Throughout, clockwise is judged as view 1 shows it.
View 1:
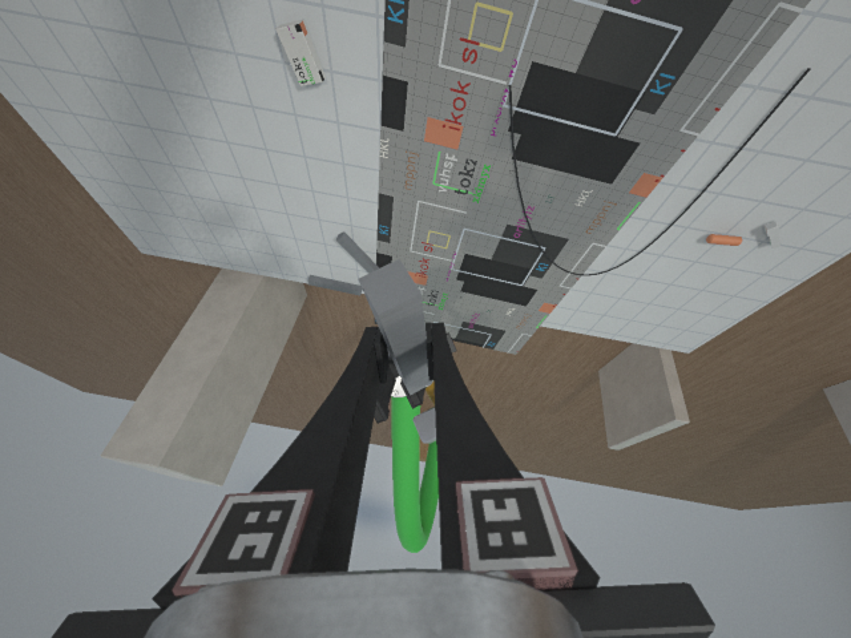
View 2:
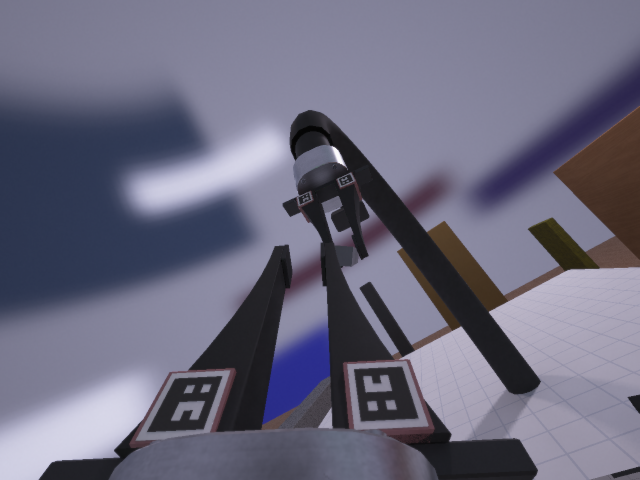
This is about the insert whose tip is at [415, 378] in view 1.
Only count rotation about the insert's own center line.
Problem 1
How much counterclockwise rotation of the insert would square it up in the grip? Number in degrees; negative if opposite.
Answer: -26
